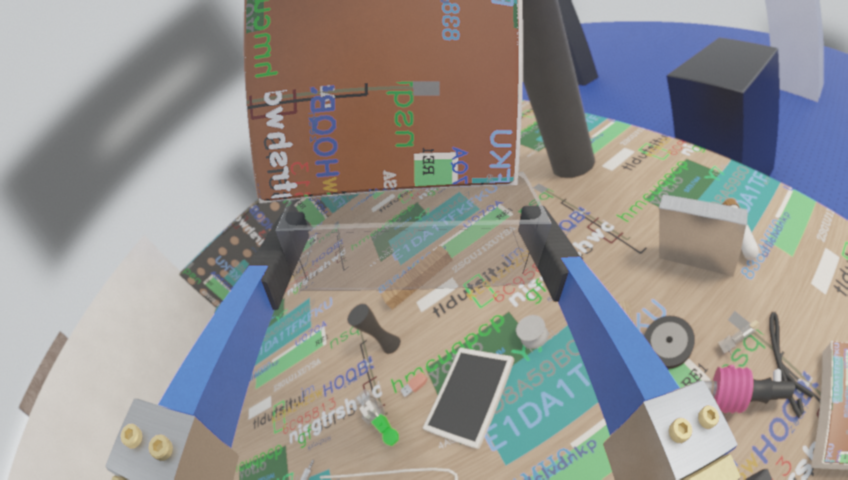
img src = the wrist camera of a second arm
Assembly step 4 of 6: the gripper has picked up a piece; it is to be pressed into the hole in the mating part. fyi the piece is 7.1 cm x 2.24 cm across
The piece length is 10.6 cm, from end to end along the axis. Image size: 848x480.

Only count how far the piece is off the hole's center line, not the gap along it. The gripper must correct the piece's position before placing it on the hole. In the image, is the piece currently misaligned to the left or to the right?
To the left

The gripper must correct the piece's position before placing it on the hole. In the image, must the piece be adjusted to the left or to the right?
To the right

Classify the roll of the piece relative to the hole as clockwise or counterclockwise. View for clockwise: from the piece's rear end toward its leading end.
Counterclockwise

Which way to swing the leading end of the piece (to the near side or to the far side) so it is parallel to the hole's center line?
Far side
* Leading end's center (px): [387, 181]
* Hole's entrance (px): [412, 195]
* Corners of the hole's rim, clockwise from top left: [303, 178], [521, 173], [545, 219], [281, 226]
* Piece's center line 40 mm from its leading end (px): [383, 40]
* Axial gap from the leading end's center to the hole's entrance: 4.9 mm
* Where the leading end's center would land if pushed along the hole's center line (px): [388, 196]
